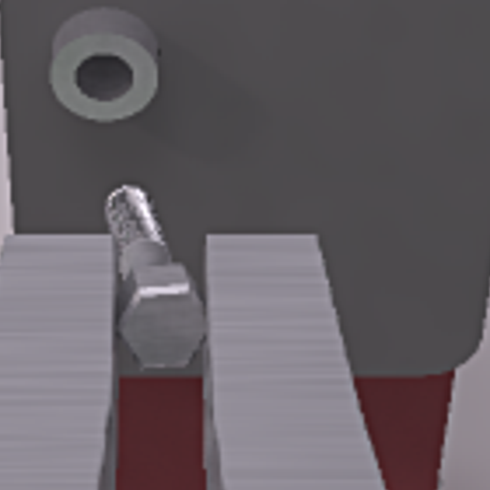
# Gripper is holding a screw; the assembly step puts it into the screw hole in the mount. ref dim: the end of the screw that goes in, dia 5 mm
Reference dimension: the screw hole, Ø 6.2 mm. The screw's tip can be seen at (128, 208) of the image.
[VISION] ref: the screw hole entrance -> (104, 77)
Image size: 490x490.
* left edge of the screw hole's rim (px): (74, 76)
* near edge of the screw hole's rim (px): (104, 53)
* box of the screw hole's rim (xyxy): [75, 53, 133, 101]
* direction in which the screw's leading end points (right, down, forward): [-0.13, -0.40, 0.91]
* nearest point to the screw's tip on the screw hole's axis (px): (101, 162)
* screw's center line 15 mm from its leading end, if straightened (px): (126, 309)
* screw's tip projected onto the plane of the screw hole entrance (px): (130, 122)

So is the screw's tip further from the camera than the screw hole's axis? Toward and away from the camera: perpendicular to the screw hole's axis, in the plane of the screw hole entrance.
yes

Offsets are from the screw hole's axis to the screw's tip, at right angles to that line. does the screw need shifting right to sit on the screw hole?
no

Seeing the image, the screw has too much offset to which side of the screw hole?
The right

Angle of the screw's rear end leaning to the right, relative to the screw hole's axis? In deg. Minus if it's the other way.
6.7

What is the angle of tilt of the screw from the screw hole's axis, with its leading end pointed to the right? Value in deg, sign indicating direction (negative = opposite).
-6.7

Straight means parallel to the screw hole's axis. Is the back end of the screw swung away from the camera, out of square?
No

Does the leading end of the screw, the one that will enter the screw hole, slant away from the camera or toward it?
away
